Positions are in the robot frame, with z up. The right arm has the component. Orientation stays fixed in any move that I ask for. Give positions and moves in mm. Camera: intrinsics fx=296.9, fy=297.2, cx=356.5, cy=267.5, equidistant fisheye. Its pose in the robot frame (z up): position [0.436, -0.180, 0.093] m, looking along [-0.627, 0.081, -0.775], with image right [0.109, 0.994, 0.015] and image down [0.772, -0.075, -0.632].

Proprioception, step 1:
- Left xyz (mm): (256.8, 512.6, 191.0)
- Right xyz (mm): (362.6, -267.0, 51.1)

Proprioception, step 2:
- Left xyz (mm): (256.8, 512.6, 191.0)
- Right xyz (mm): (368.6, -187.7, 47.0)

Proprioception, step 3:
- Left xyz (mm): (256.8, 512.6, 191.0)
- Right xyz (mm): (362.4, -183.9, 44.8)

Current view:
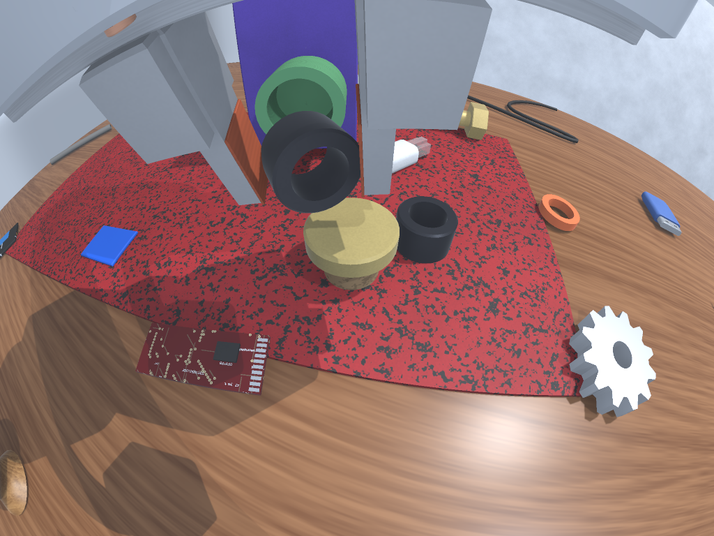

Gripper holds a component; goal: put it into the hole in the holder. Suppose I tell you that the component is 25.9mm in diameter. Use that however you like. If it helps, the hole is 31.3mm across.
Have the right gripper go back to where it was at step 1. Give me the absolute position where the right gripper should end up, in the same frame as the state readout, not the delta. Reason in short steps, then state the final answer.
Now at (362.4, -183.9, 44.8)
Move by (0.2, -83.1, 6.3)
x: 362.4 + 0.2 = 362.6
y: -183.9 - 83.1 = -267.0
z: 44.8 + 6.3 = 51.1
Answer: (362.6, -267.0, 51.1)
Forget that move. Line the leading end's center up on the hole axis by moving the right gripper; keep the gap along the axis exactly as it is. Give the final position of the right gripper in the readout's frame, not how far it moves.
(361.5, -193.2, 39.1)
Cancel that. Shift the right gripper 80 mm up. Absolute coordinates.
(362.4, -183.9, 124.8)
